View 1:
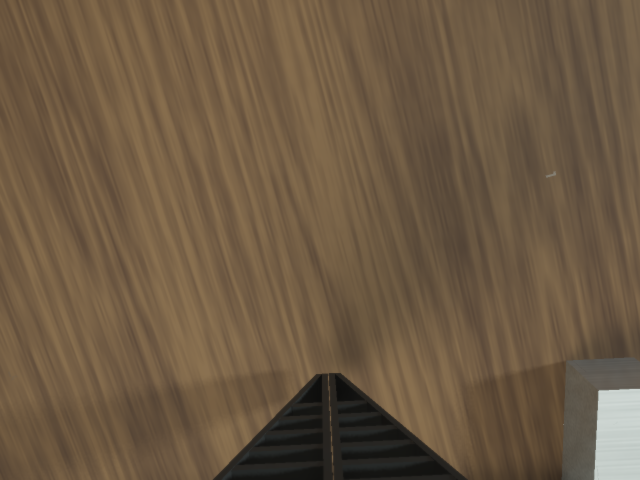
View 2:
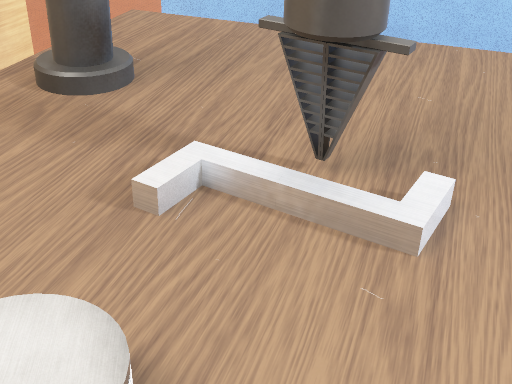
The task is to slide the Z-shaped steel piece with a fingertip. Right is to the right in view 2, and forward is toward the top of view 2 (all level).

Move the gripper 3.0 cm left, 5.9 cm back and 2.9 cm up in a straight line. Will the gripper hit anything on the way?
No.
